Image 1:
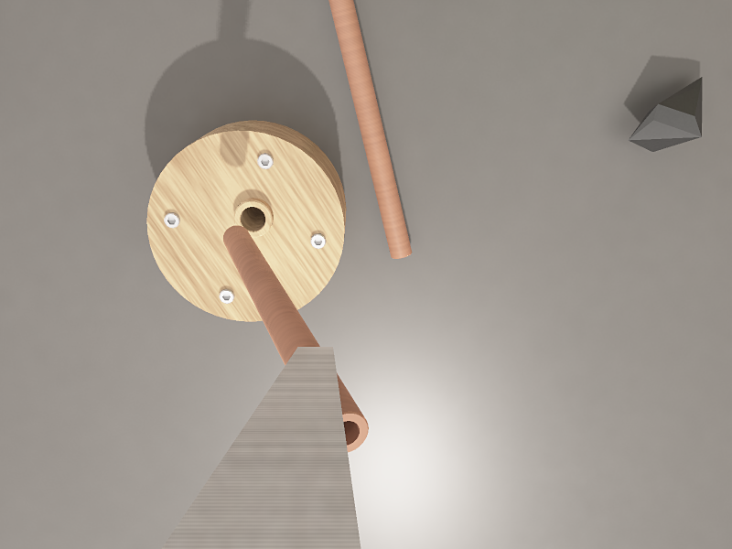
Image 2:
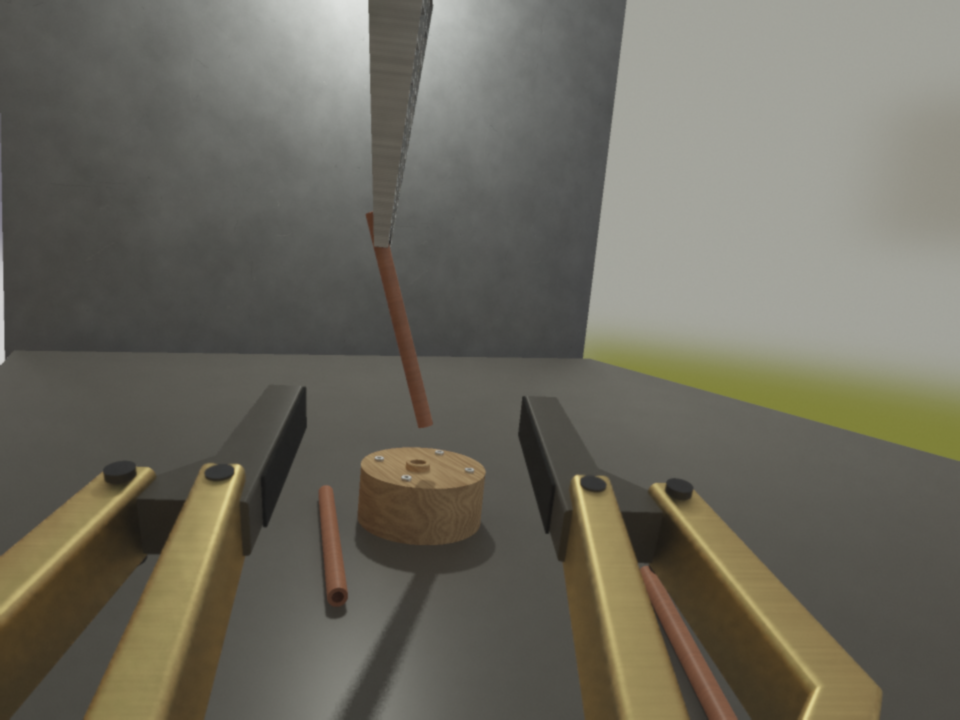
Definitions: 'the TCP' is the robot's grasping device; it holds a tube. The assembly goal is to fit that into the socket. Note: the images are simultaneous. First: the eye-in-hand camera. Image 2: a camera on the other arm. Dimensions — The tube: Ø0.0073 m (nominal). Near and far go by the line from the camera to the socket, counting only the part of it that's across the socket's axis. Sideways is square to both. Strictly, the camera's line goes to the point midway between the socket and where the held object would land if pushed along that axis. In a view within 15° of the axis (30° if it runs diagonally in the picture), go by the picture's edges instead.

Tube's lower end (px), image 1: (236, 238)
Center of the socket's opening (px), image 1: (252, 219)
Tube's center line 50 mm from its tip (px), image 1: (274, 306)
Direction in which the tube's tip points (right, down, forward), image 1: [-0.32, -0.34, 0.89]
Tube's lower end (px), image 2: (425, 425)
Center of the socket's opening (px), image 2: (418, 461)
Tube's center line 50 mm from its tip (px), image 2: (400, 323)
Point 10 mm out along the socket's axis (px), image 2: (419, 441)
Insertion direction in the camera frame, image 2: [-0.10, 0.98, 0.15]
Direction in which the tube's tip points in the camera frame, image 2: [0.23, 0.97, 0.12]
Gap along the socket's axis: 17.7 mm
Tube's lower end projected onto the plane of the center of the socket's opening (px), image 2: (422, 461)
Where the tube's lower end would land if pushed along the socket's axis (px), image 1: (246, 222)
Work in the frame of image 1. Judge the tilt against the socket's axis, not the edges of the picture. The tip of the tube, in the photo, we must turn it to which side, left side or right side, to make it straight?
right
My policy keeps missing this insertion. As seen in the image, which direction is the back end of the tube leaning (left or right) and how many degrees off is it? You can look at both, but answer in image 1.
Right, 17 degrees
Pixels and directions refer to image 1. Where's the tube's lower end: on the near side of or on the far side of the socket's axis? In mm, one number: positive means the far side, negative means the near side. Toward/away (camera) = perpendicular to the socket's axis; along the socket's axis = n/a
+1.9
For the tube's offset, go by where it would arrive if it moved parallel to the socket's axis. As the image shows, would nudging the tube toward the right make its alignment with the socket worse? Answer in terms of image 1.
No
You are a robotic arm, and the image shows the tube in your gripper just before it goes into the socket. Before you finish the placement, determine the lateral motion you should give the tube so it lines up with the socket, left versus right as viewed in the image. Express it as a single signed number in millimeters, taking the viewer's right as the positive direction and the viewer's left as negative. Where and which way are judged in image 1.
+1.2 mm
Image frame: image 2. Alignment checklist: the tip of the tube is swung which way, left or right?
right
